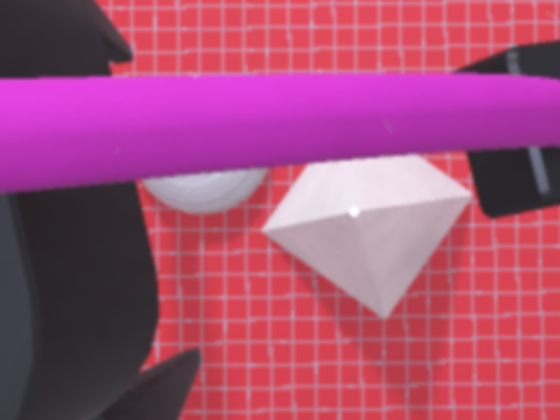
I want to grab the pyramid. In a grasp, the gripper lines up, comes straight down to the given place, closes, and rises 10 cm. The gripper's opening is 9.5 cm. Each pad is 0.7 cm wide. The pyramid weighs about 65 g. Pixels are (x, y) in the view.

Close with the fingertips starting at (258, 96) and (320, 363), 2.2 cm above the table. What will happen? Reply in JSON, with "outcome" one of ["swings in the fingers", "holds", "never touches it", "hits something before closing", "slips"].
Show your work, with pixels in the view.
Way in: clear.
The fingers overlap it by 0.6 cm from their tips.
They meet a corner or a slope.
That's too steep for friction to hold.
Answer: {"outcome": "slips"}
